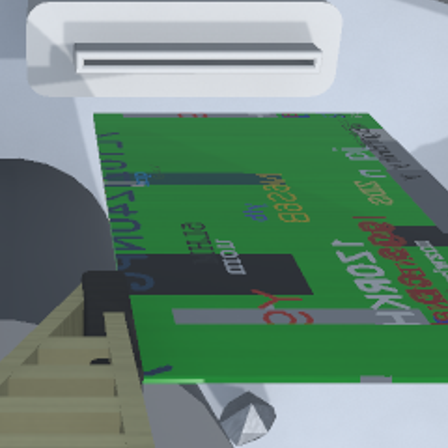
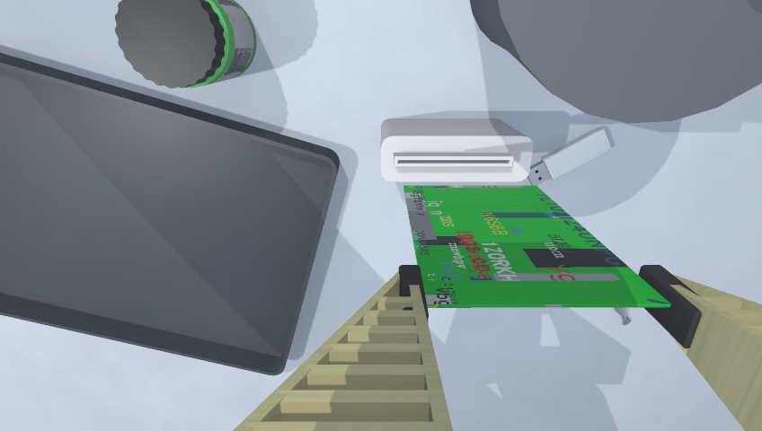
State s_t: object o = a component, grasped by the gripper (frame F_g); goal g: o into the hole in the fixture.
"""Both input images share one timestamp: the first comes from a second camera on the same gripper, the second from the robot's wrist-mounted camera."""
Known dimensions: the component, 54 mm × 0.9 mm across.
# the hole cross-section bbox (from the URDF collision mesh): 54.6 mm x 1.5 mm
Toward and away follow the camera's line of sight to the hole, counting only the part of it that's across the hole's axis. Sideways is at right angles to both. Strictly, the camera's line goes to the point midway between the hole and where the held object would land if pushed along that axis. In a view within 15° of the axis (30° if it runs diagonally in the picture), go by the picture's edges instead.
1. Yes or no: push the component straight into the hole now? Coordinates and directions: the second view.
Yes. It's lined up and straight, so slide it straight in.
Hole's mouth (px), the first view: (198, 62)
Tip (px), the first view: (230, 114)
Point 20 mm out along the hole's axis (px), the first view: (214, 87)
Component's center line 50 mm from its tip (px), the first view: (297, 229)
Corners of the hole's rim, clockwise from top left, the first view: (87, 59), (310, 59), (310, 65), (87, 65)
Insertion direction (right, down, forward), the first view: [0.00, -0.39, 0.92]
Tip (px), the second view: (469, 186)
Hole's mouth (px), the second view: (453, 162)
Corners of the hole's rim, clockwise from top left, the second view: (400, 160), (507, 160), (507, 163), (399, 163)
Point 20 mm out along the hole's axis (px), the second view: (461, 173)
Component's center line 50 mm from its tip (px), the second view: (503, 237)
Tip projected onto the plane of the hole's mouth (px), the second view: (454, 162)
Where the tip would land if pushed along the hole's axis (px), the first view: (198, 63)
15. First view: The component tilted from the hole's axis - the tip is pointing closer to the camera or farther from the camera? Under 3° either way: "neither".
neither
